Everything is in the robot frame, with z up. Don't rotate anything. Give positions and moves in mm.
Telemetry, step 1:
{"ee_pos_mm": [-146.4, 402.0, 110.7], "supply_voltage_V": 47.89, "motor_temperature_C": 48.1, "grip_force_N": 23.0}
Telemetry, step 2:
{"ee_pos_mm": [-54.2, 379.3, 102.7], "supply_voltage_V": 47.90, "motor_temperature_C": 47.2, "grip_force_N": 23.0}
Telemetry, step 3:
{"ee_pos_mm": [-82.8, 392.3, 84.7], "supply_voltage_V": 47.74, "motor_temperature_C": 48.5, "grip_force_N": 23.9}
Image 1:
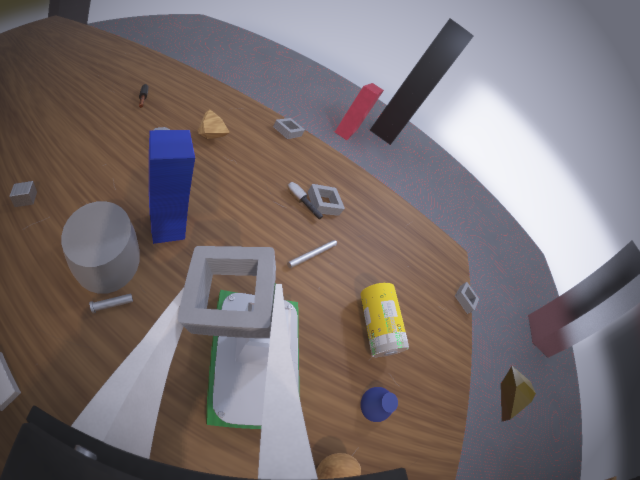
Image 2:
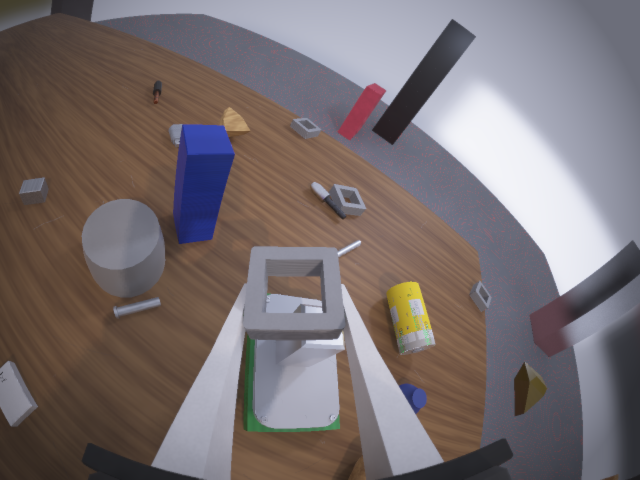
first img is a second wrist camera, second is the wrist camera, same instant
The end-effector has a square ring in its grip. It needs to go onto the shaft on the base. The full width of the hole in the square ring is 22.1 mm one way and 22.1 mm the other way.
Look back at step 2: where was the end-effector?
[-54.2, 379.3, 102.7]
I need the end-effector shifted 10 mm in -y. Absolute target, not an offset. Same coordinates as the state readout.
[-82.8, 382.3, 84.7]
